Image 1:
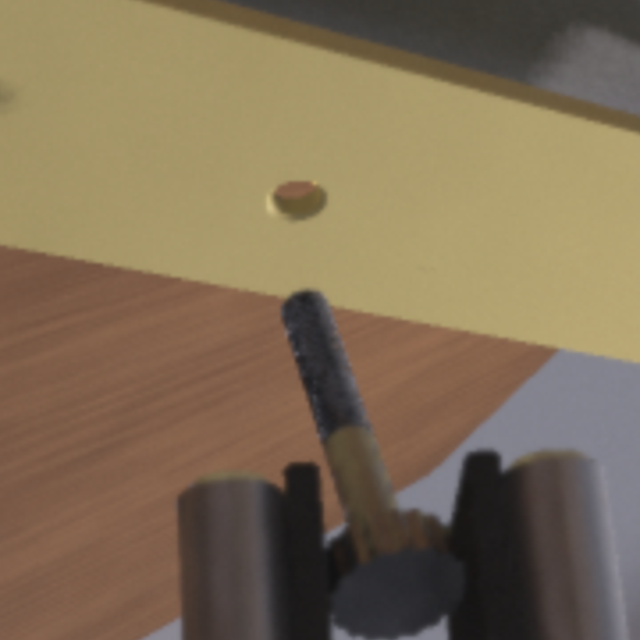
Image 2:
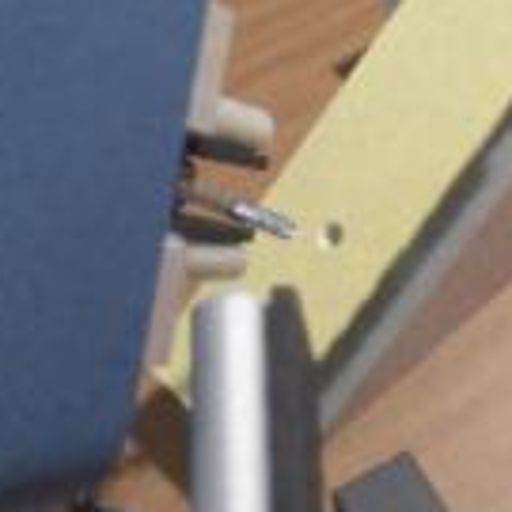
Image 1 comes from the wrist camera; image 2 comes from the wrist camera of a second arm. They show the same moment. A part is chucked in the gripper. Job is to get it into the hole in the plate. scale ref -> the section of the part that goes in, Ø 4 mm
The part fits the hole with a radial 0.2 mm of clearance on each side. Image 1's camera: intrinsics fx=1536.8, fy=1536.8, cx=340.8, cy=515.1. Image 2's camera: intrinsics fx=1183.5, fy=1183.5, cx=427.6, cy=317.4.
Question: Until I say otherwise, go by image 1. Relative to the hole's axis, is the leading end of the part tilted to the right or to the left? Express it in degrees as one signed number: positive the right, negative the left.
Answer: -7
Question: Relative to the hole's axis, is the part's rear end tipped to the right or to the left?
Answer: Right
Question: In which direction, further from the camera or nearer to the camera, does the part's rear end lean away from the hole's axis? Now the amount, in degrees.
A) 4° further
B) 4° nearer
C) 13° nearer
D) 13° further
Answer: C
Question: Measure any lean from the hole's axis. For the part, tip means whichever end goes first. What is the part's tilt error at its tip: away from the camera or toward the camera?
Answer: The tip is off by 13° away from the camera.
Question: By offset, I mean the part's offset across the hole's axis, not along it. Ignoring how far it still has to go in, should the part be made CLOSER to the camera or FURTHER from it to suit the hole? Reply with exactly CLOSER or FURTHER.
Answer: FURTHER
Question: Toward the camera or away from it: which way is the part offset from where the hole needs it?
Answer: Toward
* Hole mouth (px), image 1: (296, 201)
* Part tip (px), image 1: (304, 307)
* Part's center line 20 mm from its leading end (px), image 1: (362, 484)
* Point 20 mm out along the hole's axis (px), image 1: (327, 399)
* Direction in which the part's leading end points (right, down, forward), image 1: [-0.22, -0.72, 0.66]
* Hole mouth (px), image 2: (331, 235)
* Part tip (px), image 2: (288, 229)
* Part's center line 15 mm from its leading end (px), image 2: (228, 205)
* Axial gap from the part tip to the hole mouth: 12 mm
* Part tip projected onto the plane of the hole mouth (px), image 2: (321, 237)
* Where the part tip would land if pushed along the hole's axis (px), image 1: (286, 187)
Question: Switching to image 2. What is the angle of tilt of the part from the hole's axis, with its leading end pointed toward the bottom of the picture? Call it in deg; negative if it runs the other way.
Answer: 5
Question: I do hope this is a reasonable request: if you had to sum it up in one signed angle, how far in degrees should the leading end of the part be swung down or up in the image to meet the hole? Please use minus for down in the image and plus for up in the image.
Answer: +5°
